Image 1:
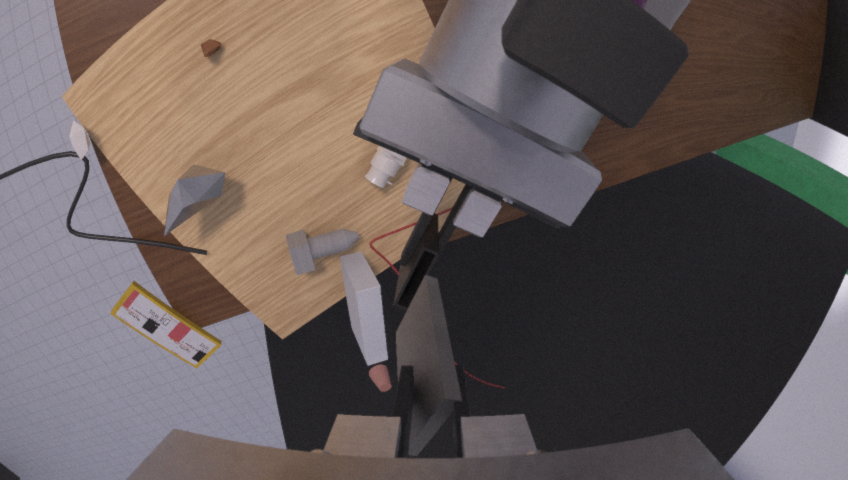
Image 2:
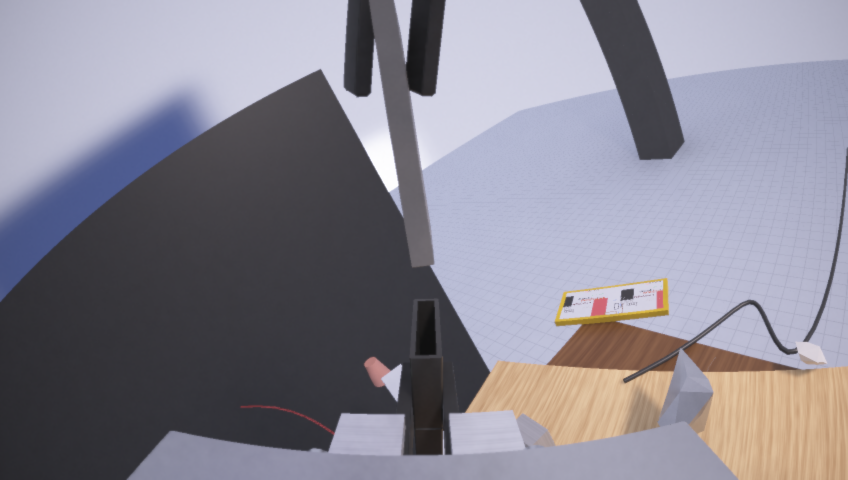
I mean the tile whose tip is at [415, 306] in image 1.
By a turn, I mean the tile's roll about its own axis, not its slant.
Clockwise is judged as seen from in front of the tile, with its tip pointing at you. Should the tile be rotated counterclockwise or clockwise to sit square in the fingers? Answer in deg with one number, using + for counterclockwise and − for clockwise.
-25
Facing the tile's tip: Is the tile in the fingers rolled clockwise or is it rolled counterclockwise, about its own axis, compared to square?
Counterclockwise
